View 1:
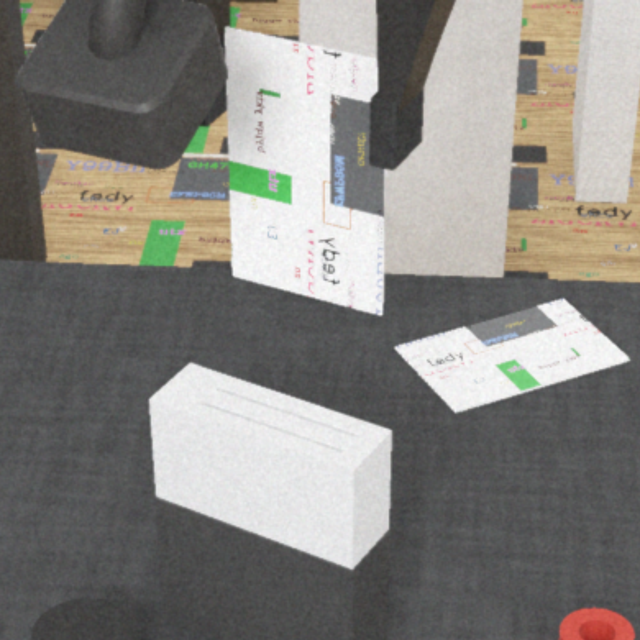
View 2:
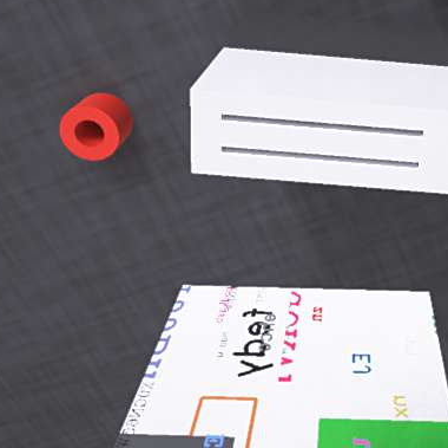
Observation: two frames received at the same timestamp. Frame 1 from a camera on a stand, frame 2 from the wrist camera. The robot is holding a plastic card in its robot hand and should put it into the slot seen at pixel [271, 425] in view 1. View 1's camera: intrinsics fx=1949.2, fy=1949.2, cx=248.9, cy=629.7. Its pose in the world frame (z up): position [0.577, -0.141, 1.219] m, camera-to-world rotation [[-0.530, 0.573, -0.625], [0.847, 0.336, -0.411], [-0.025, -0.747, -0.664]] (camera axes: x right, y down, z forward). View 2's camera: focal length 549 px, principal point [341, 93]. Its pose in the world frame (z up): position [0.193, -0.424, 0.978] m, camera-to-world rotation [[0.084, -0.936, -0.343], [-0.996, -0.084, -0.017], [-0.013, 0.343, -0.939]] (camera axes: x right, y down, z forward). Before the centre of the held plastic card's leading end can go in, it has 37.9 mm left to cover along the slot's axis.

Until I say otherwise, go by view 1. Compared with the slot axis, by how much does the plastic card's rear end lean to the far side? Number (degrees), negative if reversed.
0

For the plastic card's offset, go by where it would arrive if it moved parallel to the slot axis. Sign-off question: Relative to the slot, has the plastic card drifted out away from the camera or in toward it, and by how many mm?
Out away from the camera, 19.2 mm

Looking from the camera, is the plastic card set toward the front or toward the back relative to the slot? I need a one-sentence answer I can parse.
It is set toward the back.

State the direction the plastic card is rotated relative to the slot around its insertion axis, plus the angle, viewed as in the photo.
counterclockwise, 4°

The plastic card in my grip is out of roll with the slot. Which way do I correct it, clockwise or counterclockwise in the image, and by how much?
Clockwise, by 4°.
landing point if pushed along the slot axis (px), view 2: [315, 199]
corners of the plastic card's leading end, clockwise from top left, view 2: [189, 285], [422, 291], [422, 294], [189, 288]
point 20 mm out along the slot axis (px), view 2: [318, 160]
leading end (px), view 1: [306, 294]
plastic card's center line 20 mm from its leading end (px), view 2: [297, 362]
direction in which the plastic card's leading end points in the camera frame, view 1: [0.02, 0.75, 0.66]
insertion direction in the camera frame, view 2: [0.01, -0.34, 0.94]
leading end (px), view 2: [305, 289]
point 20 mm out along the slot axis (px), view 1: [269, 375]
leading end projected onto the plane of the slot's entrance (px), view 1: [307, 391]
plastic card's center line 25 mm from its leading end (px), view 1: [306, 226]
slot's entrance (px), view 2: [322, 126]

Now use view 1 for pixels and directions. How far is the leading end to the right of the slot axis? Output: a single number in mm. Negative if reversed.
12.2

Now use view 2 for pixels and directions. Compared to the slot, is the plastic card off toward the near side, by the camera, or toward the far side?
Toward the far side, 22.8 mm.

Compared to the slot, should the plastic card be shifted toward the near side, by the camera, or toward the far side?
Toward the near side, 22.8 mm.
